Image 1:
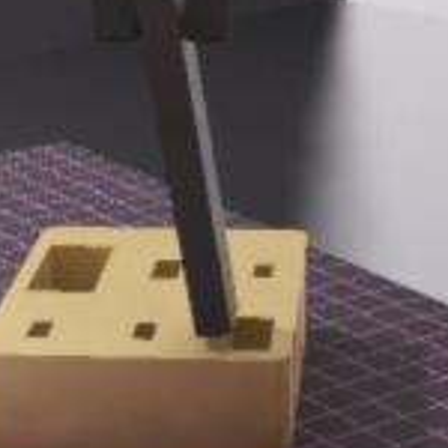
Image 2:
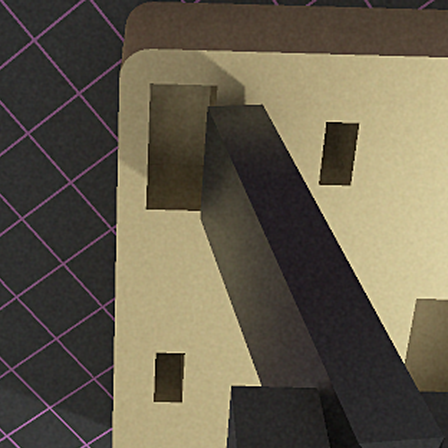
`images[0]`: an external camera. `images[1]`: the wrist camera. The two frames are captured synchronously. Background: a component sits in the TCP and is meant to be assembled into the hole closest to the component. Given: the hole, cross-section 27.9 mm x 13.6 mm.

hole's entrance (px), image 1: x=250, y=333
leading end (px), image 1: x=218, y=325
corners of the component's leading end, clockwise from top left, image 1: x=207, y=316, x=235, y=312, x=229, y=334, x=199, y=338
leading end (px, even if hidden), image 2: x=229, y=160
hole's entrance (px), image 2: x=180, y=149
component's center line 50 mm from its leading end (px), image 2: x=288, y=293
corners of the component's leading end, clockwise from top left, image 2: x=211, y=109, x=255, y=107, x=246, y=208, x=204, y=210
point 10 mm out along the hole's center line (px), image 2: x=181, y=167
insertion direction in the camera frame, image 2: [0.04, -0.52, 0.85]
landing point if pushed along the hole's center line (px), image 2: x=228, y=157
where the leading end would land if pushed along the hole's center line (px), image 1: x=218, y=331
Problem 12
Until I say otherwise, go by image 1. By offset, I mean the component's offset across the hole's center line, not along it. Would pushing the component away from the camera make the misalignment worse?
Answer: Yes
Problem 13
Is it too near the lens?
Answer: No
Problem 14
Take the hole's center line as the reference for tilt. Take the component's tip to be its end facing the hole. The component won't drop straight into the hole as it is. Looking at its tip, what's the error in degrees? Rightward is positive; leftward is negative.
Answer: +9°
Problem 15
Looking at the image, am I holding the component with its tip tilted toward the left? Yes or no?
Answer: No
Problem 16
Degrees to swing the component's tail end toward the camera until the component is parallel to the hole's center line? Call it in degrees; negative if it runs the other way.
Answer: 6
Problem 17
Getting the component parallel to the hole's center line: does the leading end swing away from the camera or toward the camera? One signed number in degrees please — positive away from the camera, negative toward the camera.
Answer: 6
